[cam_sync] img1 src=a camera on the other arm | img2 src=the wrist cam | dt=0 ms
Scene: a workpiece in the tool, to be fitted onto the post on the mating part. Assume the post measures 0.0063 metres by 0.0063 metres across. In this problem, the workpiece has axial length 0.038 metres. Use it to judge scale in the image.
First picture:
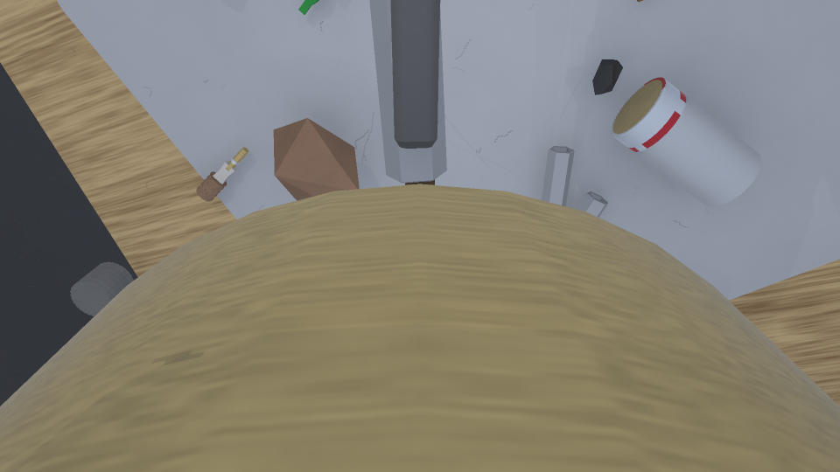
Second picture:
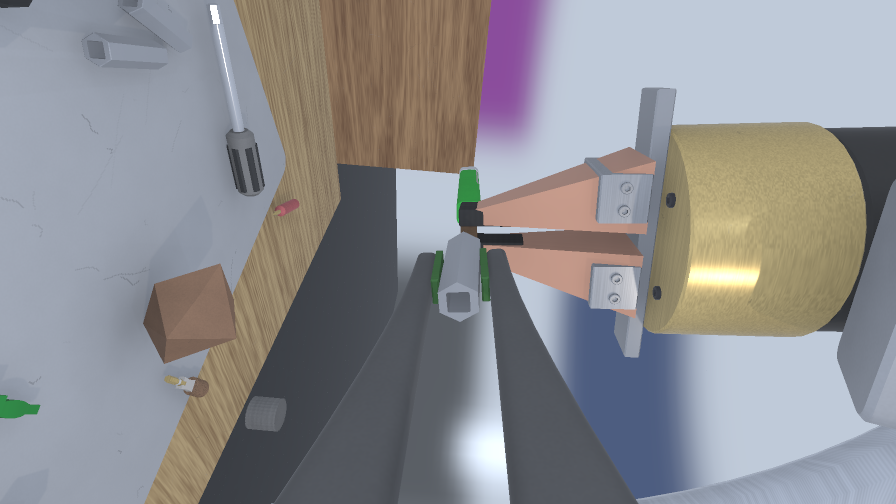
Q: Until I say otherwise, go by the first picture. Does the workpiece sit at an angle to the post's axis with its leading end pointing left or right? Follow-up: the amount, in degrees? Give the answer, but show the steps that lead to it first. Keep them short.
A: Leading end at (416, 173)
10 mm back along its center line: (413, 128)
If it were straight, that would be at (416, 128)
The difference has a component of 3.0 px left
At about 4.79 px/mm, that's 3.0 / 4.79 = 0.6 mm
Its tail end leans asin(0.6 / 10) = 3° that way, so its leading end points right
Answer: Right, 3 degrees
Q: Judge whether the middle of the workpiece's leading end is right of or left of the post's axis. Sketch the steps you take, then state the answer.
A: Leading end at (416, 173), post at (419, 178)
Gap along the axis ≈ 0.6 mm
Pushed straight on, it lands at (416, 176)
Its miss has a component of 3.3 px left
Scale that way ≈ 4.62 px/mm
Offset = 3.3 / 4.62 = 0.7 mm
Answer: Left
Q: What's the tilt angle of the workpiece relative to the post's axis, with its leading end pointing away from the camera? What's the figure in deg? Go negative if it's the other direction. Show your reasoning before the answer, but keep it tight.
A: If it were straight, the workpiece would be seen about 69° from end-on
It's seen about 71° from end-on
Its tail end leans 71 - 69 = 2° away from the camera, so its leading end points toward the camera
Answer: -2
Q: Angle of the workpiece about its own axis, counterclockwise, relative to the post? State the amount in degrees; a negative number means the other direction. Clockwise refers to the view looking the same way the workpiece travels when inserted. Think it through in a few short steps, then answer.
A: Across its leading end, its midline runs from (388, 175) to (445, 171)
Matched to the post, that would run from (388, 175) to (445, 172)
So it's rolled about 2° counterclockwise
Answer: +2
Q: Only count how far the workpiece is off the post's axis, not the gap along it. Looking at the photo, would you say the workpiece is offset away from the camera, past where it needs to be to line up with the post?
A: Yes
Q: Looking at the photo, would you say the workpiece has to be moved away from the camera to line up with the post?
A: No
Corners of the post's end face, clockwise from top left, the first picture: (405, 173), (434, 173), (435, 184), (404, 184)
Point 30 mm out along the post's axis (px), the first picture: (419, 29)
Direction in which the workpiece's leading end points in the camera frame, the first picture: [0.06, 0.90, 0.43]
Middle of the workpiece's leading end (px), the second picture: (464, 247)
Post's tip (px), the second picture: (468, 245)
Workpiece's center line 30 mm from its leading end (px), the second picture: (460, 289)
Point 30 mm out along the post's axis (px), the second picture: (468, 280)
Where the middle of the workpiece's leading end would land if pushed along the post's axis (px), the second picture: (464, 247)
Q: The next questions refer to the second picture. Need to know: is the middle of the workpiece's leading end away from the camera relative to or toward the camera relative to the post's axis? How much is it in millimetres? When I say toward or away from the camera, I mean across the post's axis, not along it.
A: Away, 0.8 mm
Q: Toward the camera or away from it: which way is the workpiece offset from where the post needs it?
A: Away
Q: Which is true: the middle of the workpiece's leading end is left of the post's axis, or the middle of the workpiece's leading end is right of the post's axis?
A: Left
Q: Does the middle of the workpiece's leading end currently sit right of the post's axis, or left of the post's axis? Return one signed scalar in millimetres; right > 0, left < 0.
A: -1.5
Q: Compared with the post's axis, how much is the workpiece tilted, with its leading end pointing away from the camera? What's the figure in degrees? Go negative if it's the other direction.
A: -4
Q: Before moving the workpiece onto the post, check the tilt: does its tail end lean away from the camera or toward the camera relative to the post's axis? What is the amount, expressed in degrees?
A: Away, 4 degrees
